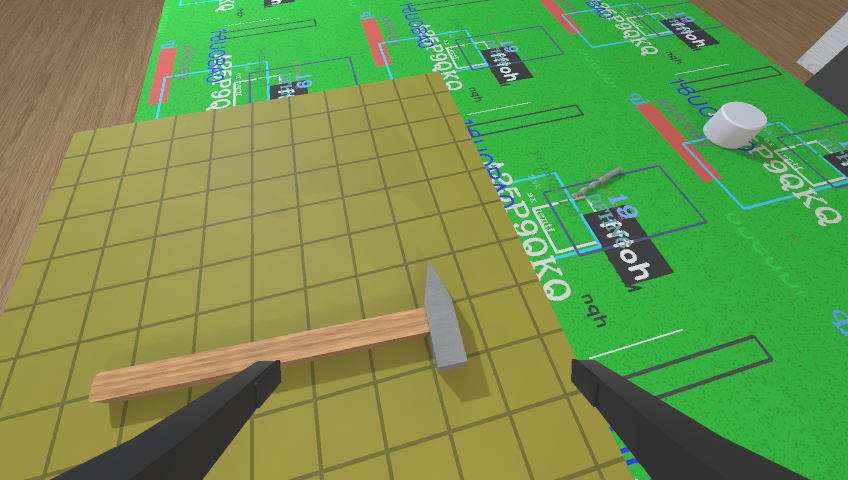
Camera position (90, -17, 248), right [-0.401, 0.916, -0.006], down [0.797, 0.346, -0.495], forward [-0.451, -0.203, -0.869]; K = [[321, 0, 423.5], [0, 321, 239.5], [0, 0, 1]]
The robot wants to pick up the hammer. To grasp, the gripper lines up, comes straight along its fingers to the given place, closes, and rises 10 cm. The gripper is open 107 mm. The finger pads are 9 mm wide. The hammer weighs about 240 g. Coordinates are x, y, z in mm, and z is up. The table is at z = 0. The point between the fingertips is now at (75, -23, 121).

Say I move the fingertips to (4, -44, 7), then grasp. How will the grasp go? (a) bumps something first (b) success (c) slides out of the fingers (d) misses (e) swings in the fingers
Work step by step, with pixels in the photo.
Open fingertips: (370, 291) and (505, 291)
Their height above the table: 7 mm
Way in: clear.
The fingers overlap it by 20 mm from their tips.
Width at the pads: 19 mm
Once gripped, the pads press on it about 10° from head-on.
Weight: about 240 g
Center of mass: (415, 326)
The pads can hold that.
Answer: b

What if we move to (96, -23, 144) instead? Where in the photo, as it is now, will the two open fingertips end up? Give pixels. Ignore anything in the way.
(202, 435) and (588, 433)

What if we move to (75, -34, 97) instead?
(282, 368) and (525, 367)
